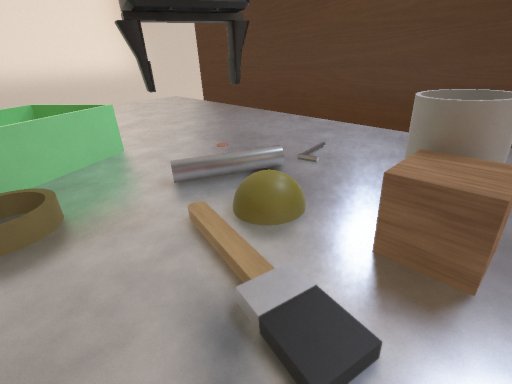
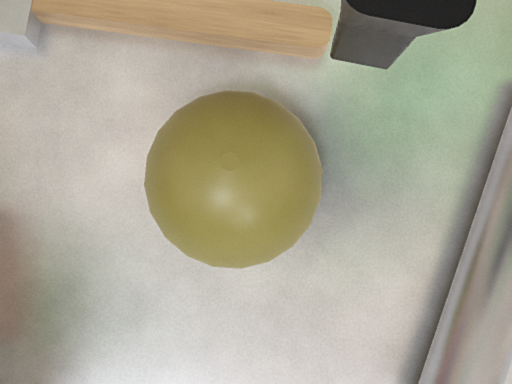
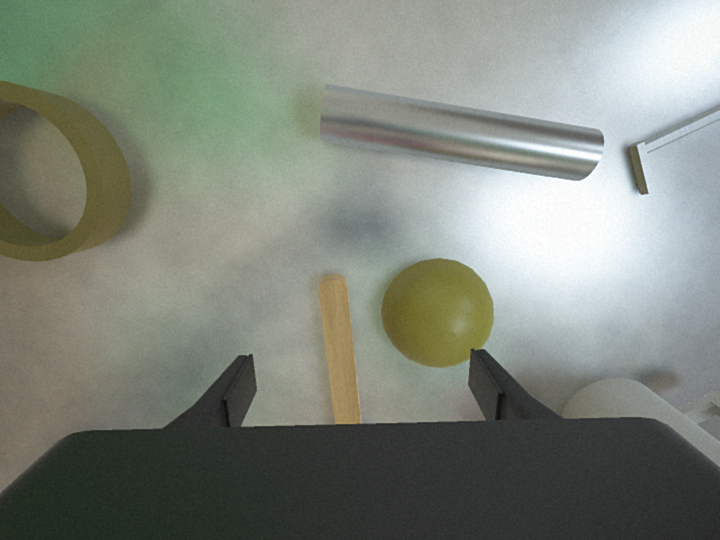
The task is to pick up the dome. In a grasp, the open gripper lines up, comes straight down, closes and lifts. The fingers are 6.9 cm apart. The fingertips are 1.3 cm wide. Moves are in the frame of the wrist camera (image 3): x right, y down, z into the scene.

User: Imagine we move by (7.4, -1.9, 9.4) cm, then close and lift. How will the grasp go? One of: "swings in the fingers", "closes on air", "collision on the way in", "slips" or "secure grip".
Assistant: collision on the way in

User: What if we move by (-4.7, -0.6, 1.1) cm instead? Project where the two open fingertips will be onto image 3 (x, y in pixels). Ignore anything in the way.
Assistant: (131, 347) and (325, 342)

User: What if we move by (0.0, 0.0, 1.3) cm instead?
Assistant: (266, 361) and (457, 356)
